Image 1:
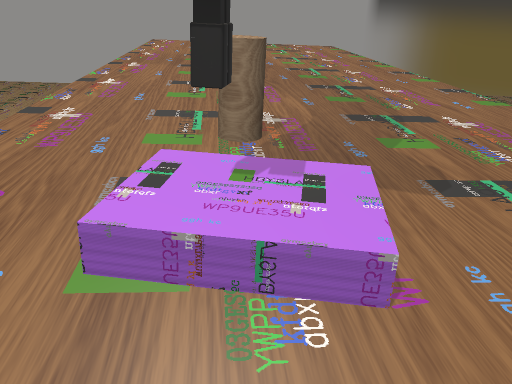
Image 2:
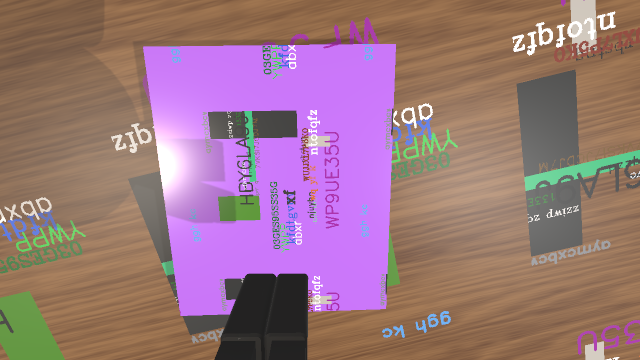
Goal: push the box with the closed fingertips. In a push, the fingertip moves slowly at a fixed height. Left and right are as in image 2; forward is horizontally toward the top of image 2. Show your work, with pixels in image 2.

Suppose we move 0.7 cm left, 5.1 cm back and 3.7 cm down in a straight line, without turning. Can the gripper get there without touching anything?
Path of the gripper's tip: [277, 293] to [275, 344]
Height above the table: 7.2 cm to 3.5 cm
Nothing is in the way.
Answer: Yes
